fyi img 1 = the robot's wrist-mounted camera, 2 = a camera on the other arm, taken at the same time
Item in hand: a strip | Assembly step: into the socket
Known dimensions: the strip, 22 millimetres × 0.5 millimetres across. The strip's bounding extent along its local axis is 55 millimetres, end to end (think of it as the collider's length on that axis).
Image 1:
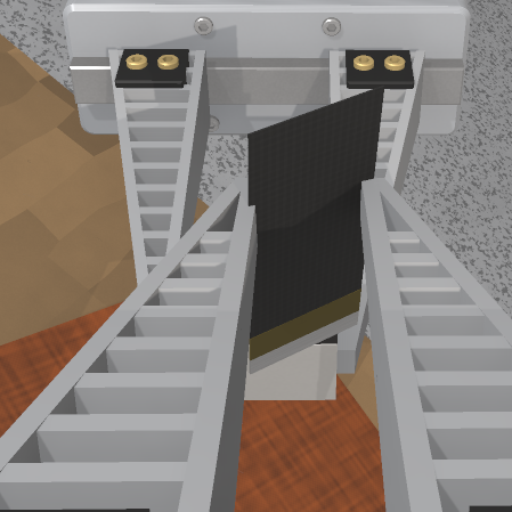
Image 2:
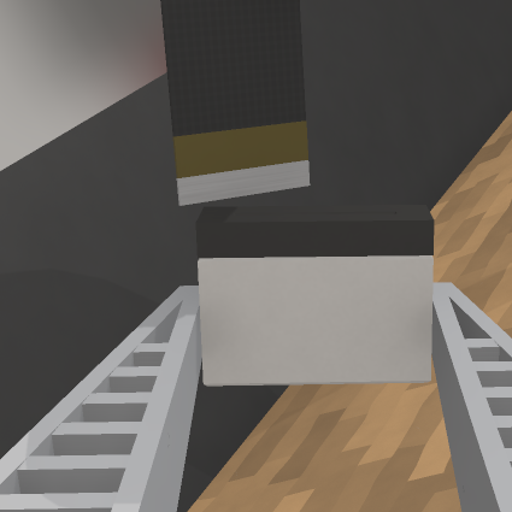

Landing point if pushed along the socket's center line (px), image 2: [246, 200]
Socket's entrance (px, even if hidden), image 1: [248, 303]
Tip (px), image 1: [304, 347]
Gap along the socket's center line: 0.8 mm
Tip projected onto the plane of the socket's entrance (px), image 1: [304, 350]
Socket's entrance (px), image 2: [315, 213]
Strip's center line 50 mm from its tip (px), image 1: [316, 136]
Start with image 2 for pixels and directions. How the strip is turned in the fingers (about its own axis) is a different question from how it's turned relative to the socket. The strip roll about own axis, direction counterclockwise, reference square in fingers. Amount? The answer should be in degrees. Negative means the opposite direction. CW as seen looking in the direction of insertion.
31.1
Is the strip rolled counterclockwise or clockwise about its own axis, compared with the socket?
Counterclockwise
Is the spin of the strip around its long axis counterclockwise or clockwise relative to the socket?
Counterclockwise
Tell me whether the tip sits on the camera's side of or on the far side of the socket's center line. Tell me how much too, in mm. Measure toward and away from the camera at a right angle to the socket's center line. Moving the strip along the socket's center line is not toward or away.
Far side, 10.9 mm
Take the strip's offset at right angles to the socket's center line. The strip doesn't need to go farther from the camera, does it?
No, it doesn't.
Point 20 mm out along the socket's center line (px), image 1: [243, 230]
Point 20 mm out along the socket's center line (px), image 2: [313, 68]
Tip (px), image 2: [246, 195]
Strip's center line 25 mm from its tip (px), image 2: [234, 23]
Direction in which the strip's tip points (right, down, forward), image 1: [-0.06, 0.70, 0.71]
